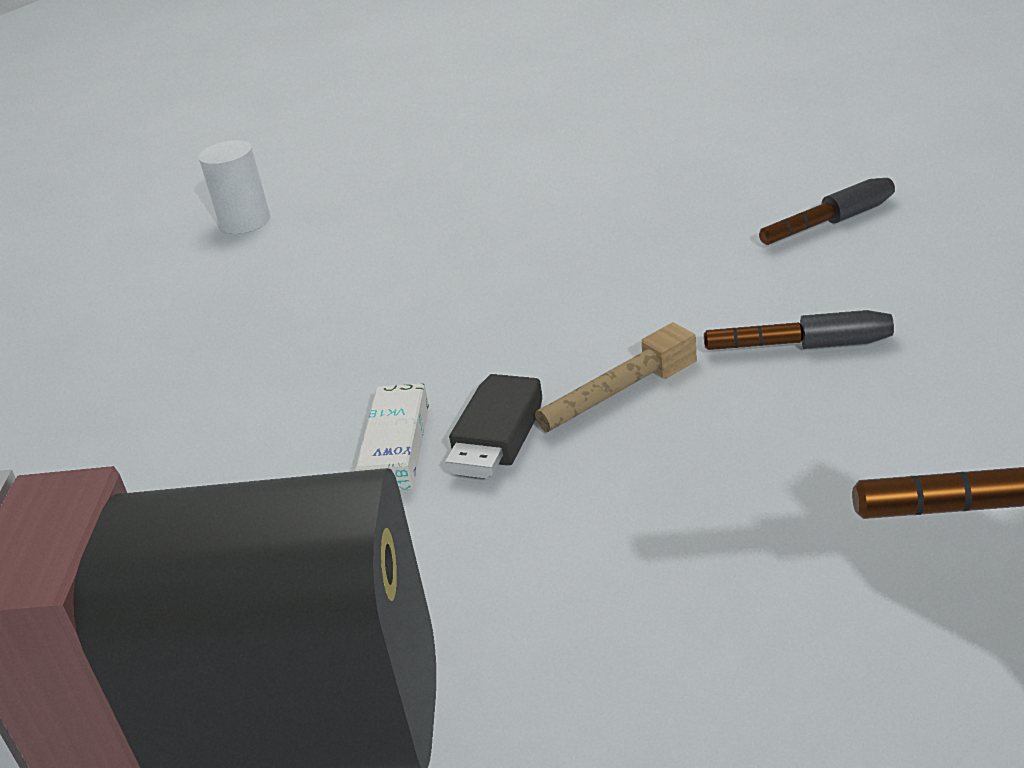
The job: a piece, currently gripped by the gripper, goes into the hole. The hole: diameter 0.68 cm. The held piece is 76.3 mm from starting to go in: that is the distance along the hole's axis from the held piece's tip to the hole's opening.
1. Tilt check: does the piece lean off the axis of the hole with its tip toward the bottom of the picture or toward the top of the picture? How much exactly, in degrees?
1° up

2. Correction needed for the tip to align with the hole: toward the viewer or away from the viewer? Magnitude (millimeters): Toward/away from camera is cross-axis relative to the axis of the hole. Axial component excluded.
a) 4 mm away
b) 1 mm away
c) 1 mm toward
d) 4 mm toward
d

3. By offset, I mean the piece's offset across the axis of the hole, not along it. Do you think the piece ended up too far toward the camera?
No

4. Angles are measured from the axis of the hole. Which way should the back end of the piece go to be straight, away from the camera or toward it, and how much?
Toward the camera, 3 degrees.

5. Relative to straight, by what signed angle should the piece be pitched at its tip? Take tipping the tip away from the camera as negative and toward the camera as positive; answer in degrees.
-3°

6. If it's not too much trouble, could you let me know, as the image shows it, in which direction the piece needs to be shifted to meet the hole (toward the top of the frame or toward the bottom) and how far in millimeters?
Toward the bottom of the frame, 4 mm

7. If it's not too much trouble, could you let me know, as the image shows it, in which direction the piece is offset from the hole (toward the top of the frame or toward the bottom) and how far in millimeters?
Toward the top of the frame, 4 mm

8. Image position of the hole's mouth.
(388, 564)

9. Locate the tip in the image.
(855, 499)

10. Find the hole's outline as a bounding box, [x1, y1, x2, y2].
[384, 543, 393, 585]

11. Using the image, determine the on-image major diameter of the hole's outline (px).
42

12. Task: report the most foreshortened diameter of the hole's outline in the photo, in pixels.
8

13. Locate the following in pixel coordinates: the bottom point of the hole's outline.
(390, 585)

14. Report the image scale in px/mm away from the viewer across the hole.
1.2

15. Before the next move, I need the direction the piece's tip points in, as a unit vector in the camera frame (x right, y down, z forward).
[-1.00, 0.08, 0.04]

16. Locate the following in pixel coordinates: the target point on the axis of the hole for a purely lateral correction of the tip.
(863, 522)

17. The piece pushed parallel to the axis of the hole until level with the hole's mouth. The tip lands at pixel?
(392, 541)
